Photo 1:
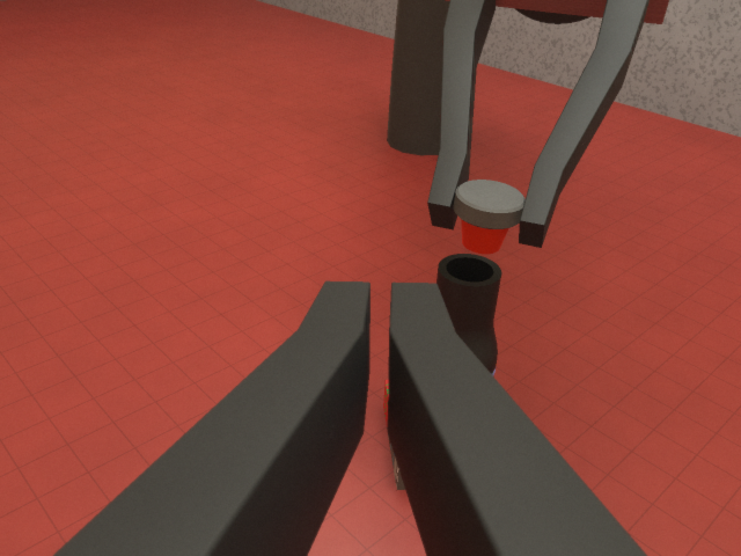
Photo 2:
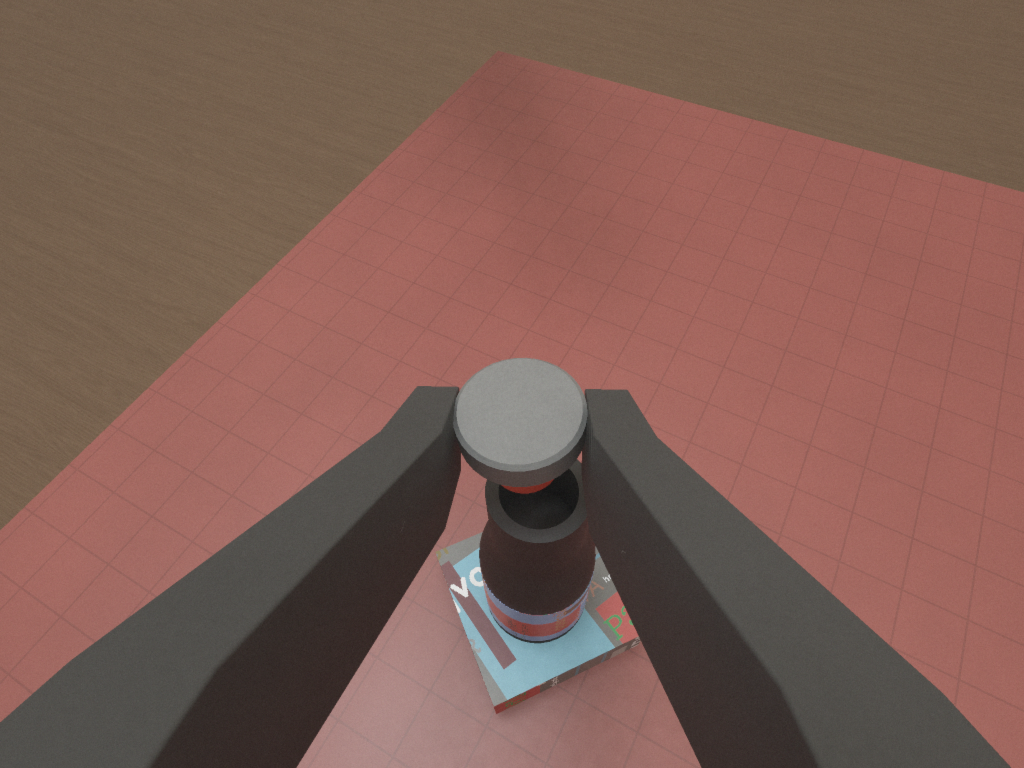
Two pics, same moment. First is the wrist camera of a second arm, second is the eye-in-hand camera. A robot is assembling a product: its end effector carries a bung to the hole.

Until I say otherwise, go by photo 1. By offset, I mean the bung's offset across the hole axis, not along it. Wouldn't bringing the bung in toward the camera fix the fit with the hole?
No

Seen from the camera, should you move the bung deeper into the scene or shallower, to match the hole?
Deeper

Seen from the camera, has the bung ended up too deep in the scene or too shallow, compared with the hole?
Too shallow

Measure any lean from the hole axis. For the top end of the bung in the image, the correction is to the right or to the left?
left

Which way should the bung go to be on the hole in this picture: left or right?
left

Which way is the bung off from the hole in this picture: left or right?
right

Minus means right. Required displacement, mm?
3 mm
